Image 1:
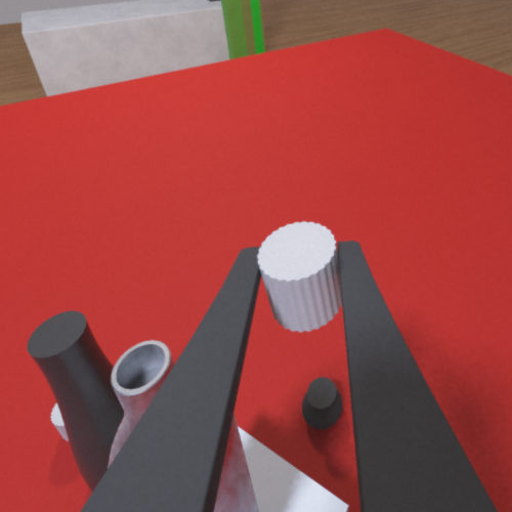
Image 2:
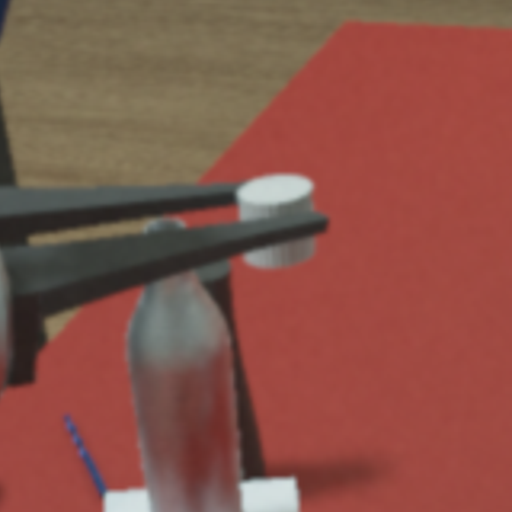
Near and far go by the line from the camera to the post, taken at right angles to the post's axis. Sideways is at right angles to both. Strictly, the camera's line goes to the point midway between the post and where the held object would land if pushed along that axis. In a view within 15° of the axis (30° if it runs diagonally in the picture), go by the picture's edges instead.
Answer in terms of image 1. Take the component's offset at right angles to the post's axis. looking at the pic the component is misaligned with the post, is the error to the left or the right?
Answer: to the right
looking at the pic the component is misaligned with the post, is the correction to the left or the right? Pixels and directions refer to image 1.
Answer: to the left
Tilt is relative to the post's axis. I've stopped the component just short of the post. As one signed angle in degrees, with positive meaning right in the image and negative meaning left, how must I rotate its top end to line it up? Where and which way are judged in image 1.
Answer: 5°
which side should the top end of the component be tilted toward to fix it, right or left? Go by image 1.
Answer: right
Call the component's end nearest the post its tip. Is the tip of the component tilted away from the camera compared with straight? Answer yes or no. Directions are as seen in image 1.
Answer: no
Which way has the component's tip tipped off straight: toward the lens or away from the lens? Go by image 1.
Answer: Toward the lens, by 4°.
